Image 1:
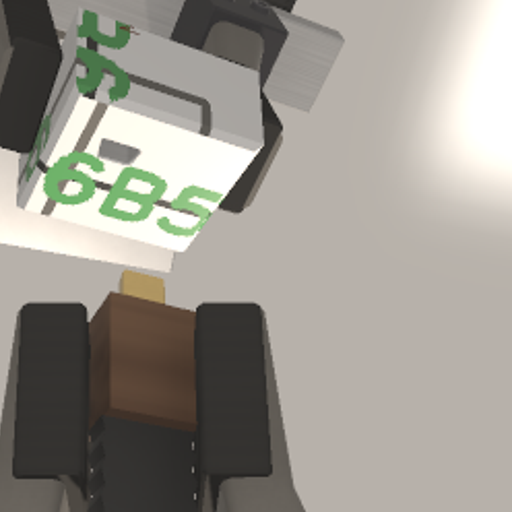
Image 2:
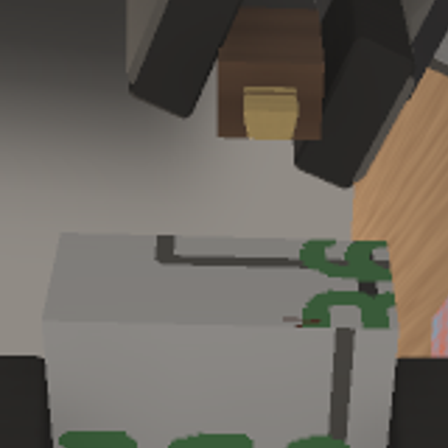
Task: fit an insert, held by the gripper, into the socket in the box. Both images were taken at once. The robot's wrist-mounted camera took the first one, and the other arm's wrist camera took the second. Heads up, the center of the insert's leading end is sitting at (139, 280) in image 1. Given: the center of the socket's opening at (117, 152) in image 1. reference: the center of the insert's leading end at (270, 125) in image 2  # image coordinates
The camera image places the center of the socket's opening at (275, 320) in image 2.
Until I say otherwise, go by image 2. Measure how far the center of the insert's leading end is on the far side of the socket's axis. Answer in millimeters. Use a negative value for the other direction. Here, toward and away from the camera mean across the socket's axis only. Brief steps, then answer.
Image 2: tip at (270, 125), socket at (275, 320)
Image 1: tip at (139, 280), socket at (117, 152)
Let g be the gap along the axis, d the offset away from image 2's camera, and s the offset to the right in image 2
s ≈ -0.2 mm
In image 2 it looks 21.0 mm out along the axis: 0.53 g - 0.85 d = 21.0
In image 1 it looks 16.2 mm out along the axis: 0.74 g + 0.62 d - 0.28 s = 16.2
Solving: g = 27.9 mm, d = -7.3 mm
Answer: -7.3
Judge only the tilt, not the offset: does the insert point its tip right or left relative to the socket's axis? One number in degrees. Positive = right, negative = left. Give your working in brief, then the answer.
Tip at (270, 125)
30 mm back along its center line: (267, 21)
If it were straight, that would be at (269, 21)
The difference has a component of 1.8 px left
At about 7.96 px/mm, that's 1.8 / 7.96 = 0.2 mm
Its back end leans asin(0.2 / 30) = 0° that way
Answer: 0
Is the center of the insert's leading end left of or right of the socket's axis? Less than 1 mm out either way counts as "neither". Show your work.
Tip at (270, 125), socket at (275, 320)
Gap along the axis ≈ 28.0 mm
Pushed straight in, it lands at (272, 255)
Its miss has a component of 1.8 px left
Scale that way ≈ 10.44 px/mm
Offset = 1.8 / 10.44 = 0.2 mm
Answer: neither
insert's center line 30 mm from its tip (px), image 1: (142, 487)
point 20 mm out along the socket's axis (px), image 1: (116, 261)
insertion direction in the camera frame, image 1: [-0.02, -0.90, 0.44]
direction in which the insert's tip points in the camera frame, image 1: [-0.03, -0.90, 0.44]
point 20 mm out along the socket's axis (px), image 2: (273, 220)
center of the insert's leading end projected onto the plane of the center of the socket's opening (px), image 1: (138, 121)
